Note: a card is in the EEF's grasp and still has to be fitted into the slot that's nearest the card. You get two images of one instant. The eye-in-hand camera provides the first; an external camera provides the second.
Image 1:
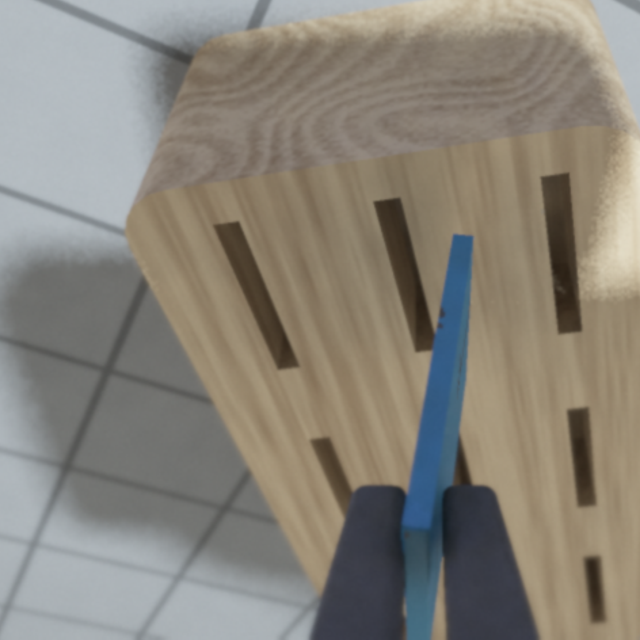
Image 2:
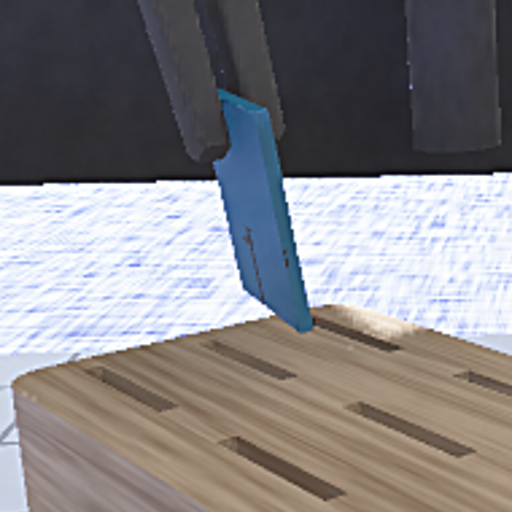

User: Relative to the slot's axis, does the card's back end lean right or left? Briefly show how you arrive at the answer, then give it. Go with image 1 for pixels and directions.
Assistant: Leading end at (460, 311)
30 mm back along its center line: (420, 574)
If it were straight, that would be at (474, 568)
The difference has a component of 54.4 px left
At about 11.82 px/mm, that's 54.4 / 11.82 = 4.6 mm
Its back end leans asin(4.6 / 30) = 9° that way, so its leading end points right
Answer: left
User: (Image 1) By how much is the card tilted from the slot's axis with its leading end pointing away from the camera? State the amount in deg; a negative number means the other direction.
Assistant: -3
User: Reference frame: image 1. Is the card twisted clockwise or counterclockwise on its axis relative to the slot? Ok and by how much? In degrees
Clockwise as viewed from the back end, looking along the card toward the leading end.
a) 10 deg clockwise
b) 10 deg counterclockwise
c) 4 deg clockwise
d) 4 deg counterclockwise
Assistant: a
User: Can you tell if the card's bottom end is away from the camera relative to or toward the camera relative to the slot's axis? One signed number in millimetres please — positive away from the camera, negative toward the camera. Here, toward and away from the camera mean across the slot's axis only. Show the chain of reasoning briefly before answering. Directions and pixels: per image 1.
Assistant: Image 1: leading end at (460, 311), slot at (408, 281)
Image 2: leading end at (276, 309), slot at (245, 359)
Let g be the gap along the axis, d the offset away from image 1's camera, and s the offset to the right in image 1
s ≈ 5.9 mm
In image 1 it looks 3.3 mm out along the axis: 0.69 g + 0.72 d - 0.03 s = 3.3
In image 2 it looks 6.9 mm out along the axis: 0.96 g - 0.27 d + 0.09 s = 6.9
Solving: g = 6.3 mm, d = -1.2 mm
Answer: -1.2
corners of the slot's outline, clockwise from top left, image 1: (372, 201), (400, 197), (438, 349), (415, 352)
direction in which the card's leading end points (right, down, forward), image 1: [0.15, -0.68, 0.72]
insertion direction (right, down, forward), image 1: [-0.01, -0.65, 0.76]
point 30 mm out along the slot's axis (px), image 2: (226, 154)
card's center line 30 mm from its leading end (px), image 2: (233, 111)
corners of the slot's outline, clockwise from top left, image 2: (195, 343), (213, 339), (299, 375), (280, 380)
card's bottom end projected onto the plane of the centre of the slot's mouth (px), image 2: (280, 350)
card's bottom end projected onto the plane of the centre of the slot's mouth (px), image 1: (458, 272)
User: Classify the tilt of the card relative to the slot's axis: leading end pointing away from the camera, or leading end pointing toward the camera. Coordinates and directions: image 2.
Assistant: away
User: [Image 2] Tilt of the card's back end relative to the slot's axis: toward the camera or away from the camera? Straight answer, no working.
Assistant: toward
